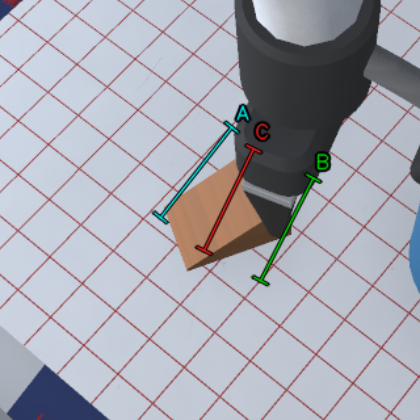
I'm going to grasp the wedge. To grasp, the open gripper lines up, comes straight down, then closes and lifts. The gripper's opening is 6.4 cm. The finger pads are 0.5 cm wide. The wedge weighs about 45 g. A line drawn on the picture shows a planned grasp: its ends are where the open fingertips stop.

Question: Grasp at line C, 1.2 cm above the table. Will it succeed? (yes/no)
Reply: no
